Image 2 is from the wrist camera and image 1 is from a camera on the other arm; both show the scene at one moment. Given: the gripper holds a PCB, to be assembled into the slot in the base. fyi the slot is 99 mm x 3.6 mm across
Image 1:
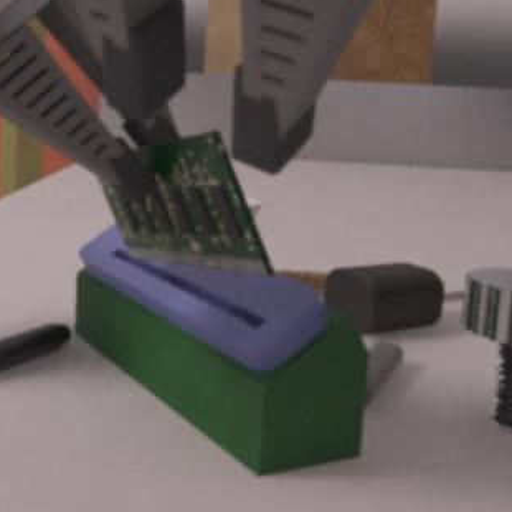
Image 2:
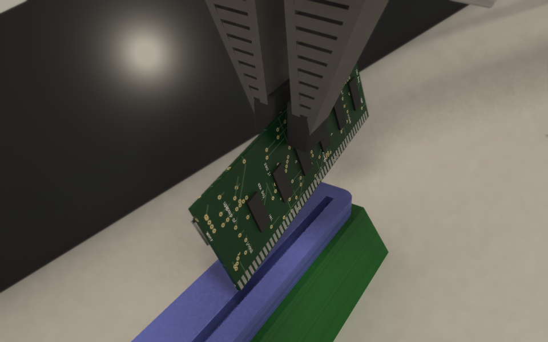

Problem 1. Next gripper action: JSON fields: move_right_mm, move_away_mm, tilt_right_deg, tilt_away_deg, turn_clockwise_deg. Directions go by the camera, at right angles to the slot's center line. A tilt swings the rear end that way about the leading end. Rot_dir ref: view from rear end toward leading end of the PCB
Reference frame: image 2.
{"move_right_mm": -19.9, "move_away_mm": -22.9, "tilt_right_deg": 15, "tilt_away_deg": 3, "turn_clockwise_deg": -1}
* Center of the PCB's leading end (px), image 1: x=189, y=264
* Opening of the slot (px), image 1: x=176, y=281
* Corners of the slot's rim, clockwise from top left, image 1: x=111, y=253, x=119, y=248, x=265, y=318, x=255, y=326
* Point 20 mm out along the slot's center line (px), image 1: x=148, y=231
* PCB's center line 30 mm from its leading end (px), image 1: x=149, y=165
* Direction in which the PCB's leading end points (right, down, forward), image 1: [0.37, 0.92, 0.13]
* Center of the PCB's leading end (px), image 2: x=314, y=188
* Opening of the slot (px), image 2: x=263, y=268
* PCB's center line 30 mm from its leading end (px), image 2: x=291, y=122
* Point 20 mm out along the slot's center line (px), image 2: x=259, y=225
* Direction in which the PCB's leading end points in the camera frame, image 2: [0.32, 0.77, 0.56]
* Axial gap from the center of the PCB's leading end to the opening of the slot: 17 mm
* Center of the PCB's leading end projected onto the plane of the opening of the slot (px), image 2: x=314, y=223
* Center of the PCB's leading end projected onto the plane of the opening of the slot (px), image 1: x=216, y=312

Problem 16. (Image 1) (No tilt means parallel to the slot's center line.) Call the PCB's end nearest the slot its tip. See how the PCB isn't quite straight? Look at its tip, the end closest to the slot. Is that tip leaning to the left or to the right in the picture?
Left
